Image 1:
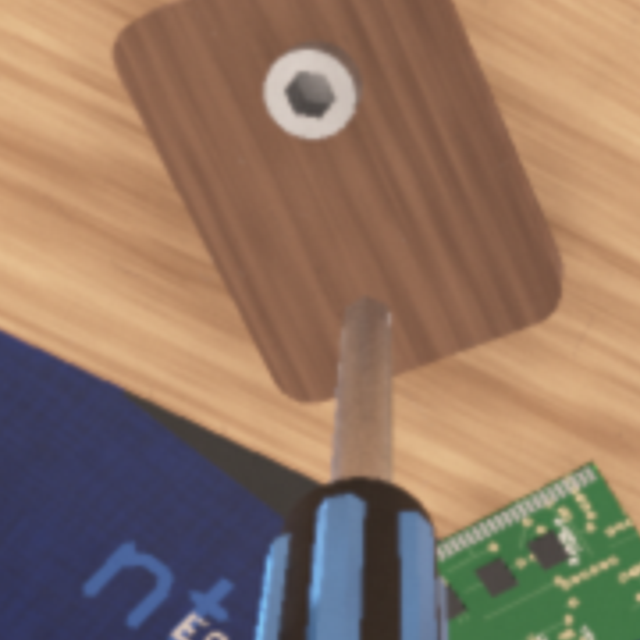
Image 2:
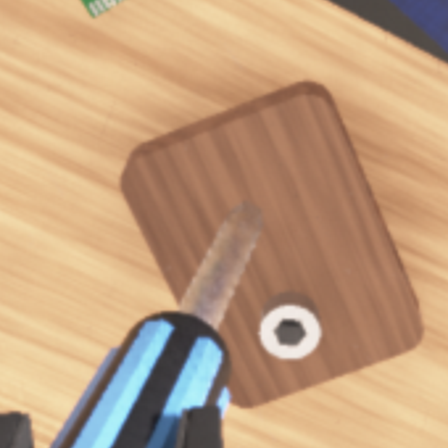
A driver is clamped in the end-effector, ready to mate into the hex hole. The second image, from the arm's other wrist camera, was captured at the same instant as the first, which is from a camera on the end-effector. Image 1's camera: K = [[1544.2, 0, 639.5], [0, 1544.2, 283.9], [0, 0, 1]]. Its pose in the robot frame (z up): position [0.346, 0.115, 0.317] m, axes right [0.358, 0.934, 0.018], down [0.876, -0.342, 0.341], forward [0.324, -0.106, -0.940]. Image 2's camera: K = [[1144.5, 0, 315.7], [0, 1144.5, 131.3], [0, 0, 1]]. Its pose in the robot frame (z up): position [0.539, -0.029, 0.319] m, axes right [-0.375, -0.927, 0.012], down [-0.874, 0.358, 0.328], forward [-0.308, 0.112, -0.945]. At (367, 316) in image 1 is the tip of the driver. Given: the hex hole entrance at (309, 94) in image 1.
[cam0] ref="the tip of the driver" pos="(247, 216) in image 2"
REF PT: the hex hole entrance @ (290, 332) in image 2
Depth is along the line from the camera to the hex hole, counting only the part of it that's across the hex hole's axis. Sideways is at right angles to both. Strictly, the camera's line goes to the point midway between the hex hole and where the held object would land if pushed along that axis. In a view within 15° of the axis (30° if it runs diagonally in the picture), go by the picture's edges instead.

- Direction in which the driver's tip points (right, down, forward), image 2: [0.12, -0.28, 0.95]
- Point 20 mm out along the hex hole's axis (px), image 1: (289, 119)
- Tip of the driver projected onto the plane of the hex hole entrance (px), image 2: (249, 200)
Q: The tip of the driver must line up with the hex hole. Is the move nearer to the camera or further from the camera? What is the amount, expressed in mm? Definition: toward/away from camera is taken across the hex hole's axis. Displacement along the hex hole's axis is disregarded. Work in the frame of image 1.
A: Nearer, 30.4 mm
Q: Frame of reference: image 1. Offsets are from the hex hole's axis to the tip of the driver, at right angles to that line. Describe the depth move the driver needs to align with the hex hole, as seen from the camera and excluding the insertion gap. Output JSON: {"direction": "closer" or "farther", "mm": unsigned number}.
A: {"direction": "closer", "mm": 30.4}
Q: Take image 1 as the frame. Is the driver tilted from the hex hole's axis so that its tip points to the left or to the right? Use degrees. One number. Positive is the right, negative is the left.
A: -8
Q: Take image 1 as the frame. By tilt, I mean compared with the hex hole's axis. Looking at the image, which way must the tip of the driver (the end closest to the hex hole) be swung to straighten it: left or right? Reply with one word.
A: right
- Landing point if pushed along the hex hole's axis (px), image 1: (375, 296)
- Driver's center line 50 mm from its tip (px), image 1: (362, 437)
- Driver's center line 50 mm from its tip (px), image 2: (209, 293)
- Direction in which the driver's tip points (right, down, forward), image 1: [-0.15, -0.38, 0.91]
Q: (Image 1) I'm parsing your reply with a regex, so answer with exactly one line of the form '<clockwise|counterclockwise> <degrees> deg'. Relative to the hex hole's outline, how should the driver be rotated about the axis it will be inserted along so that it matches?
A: counterclockwise 20 deg
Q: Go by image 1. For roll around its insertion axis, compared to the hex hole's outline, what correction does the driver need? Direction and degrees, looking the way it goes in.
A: Counterclockwise 20°
